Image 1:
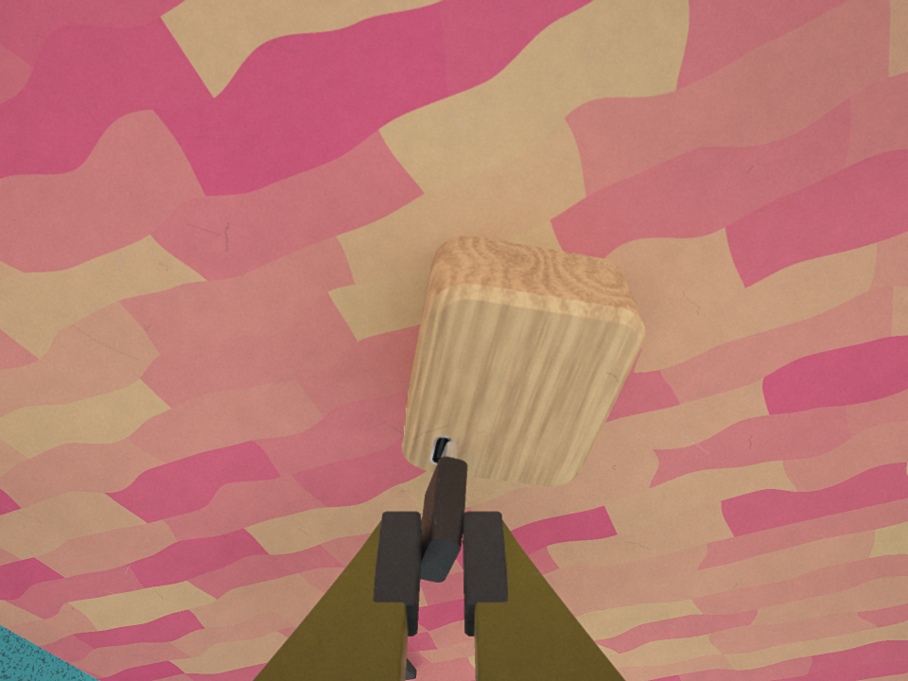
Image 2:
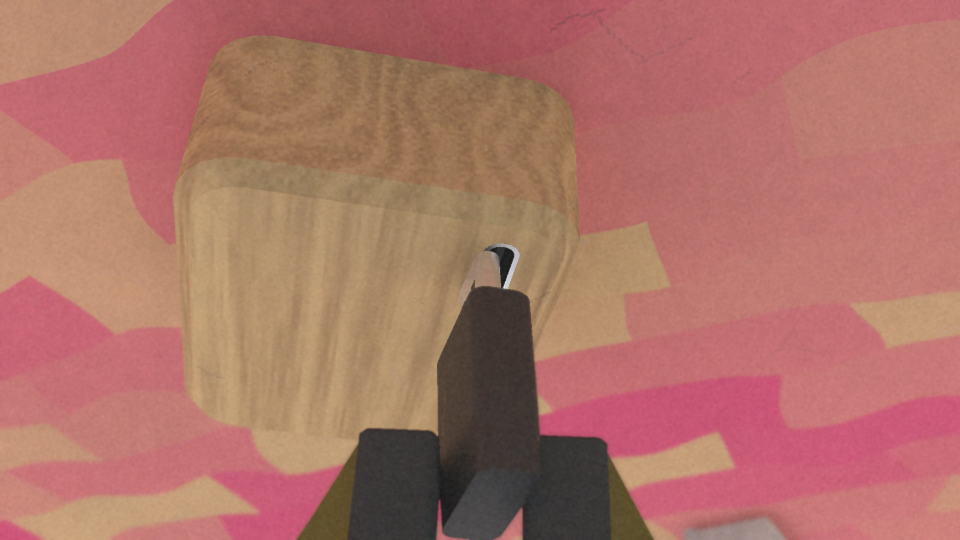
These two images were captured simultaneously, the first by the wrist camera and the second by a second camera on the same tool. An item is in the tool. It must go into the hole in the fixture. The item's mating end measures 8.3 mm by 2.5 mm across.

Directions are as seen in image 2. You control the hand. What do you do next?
Swing the item's rear end 3° left, pivoting on its tip. Roll it 5° counterclockwise, as seen from its rear end. Move the item 2 mm right. Then guide it straight in.
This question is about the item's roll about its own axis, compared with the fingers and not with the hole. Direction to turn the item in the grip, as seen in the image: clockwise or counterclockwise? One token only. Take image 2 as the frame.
counterclockwise
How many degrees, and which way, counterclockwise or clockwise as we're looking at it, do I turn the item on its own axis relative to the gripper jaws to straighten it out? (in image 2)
15 degrees counterclockwise
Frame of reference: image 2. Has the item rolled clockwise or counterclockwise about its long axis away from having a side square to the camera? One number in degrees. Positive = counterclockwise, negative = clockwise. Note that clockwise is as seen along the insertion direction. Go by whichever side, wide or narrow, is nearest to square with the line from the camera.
-18
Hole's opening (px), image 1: [440, 450]
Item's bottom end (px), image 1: [448, 452]
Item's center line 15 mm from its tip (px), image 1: [442, 511]
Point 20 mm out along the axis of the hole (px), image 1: [438, 529]
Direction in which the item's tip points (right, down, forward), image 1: [0.07, -0.62, 0.78]
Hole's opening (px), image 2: [495, 271]
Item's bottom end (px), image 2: [478, 274]
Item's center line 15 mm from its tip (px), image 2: [484, 398]
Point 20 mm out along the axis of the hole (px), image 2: [492, 442]
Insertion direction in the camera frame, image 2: [0.03, -0.79, 0.62]
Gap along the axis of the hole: 1 mm
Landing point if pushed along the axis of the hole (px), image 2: [478, 270]
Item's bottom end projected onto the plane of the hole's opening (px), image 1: [448, 451]
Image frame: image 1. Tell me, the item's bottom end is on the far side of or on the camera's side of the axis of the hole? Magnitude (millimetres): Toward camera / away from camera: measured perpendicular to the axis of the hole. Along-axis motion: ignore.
0 mm
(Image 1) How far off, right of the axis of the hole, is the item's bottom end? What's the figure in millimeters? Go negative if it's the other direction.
+2
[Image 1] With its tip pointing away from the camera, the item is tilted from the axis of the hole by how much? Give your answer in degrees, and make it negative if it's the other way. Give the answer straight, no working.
-1
